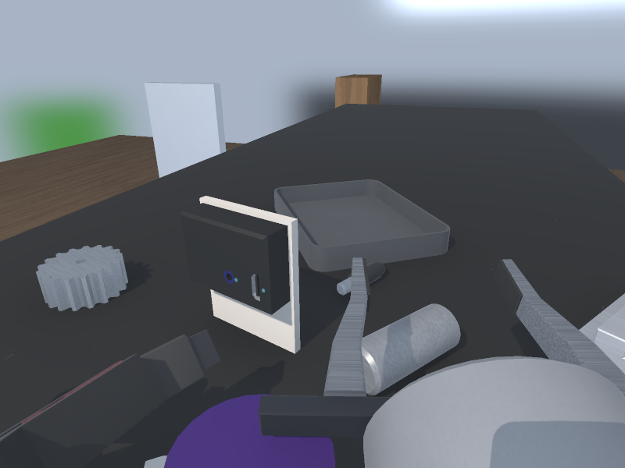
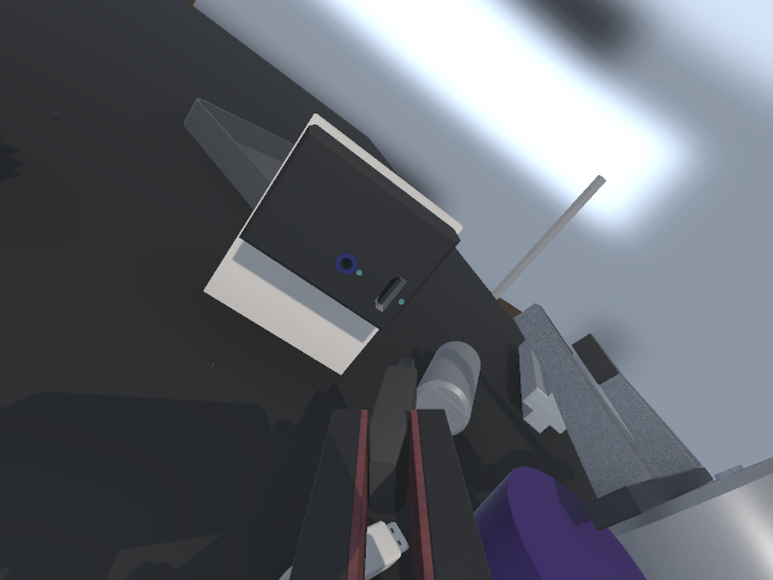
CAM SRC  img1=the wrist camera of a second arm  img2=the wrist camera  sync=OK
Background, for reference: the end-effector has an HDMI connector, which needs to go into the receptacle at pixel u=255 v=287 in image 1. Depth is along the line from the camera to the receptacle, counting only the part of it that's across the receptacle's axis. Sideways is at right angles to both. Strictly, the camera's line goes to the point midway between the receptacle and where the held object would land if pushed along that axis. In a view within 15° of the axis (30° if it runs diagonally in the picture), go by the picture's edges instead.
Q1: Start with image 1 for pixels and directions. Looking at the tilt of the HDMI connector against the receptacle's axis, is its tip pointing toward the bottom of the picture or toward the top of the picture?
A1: down
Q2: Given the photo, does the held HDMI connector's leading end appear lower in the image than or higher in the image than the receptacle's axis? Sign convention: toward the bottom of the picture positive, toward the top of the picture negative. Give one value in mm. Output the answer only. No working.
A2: +10.3
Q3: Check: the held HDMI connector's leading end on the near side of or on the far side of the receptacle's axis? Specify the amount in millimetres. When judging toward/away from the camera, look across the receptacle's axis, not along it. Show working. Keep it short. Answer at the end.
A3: Image 1: tip at (211, 345), receptacle at (255, 287)
Image 2: tip at (404, 381), receptacle at (389, 293)
Let g be the gap along the axis, d the offset away from image 1's camera, and s the offset downward in image 1
s ≈ 10.3 mm
In image 1 it looks 27.3 mm out along the axis: 0.78 g + 0.62 d - 0.02 s = 27.3
In image 2 it looks 3.8 mm across the axis (right is positive): -1.0 d + 0.09 s = 3.8
Solving: g = 37.5 mm, d = -2.9 mm
Final answer: near side, 2.9 mm
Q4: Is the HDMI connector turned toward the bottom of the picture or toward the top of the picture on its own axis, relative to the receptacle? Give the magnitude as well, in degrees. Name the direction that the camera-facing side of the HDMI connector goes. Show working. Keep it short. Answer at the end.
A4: Across its tip, its midline runs from (204, 329) to (219, 360)
Matched to the receptacle, that would run from (210, 331) to (213, 358)
So it's rolled about 37° toward the top of the picture
Final answer: up, 37 deg
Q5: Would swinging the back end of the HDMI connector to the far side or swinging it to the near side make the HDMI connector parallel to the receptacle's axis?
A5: near side
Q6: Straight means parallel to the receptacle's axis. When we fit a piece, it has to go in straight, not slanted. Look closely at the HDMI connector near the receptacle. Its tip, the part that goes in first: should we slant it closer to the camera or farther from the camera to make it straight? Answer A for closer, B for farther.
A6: B
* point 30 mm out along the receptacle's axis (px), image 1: (208, 317)
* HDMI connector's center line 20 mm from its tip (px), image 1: (166, 370)
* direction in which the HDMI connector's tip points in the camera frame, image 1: [0.70, -0.29, 0.66]
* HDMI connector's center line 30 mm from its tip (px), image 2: (389, 453)
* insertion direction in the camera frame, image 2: [0.00, -0.39, 0.92]
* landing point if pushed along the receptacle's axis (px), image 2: (400, 319)
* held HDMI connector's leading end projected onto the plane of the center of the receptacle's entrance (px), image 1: (270, 302)
